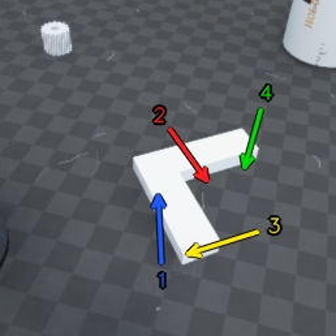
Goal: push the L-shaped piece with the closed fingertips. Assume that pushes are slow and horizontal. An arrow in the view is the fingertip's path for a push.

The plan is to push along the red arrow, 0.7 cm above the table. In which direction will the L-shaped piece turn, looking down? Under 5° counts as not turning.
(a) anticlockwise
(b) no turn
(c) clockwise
c
